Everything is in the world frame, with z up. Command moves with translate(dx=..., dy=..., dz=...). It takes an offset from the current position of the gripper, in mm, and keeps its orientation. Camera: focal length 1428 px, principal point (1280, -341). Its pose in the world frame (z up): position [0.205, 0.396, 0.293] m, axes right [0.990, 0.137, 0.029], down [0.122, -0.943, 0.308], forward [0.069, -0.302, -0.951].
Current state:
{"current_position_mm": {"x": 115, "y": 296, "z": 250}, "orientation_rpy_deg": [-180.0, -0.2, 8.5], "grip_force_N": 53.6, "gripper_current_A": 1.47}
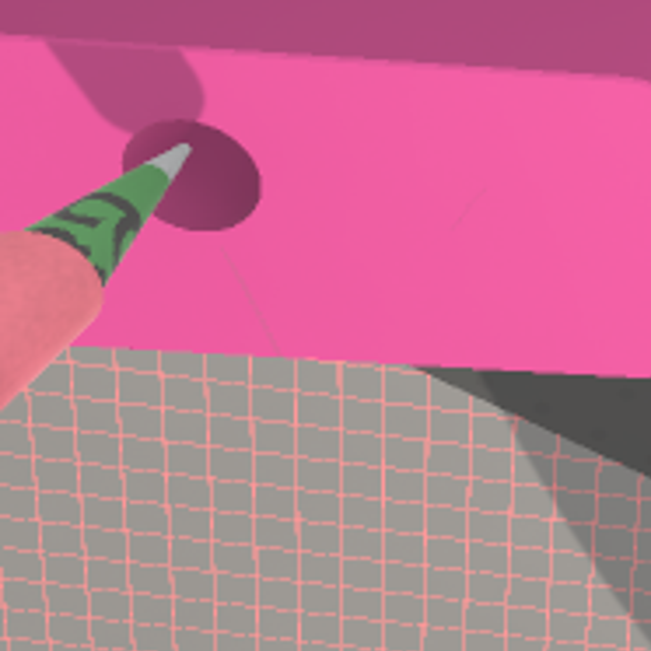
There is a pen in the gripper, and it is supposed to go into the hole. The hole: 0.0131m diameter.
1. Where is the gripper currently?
{"x": 115, "y": 296, "z": 250}
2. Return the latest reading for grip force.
53.6 N
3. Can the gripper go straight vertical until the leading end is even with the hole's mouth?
translate(dx=0, dy=0, dz=0)
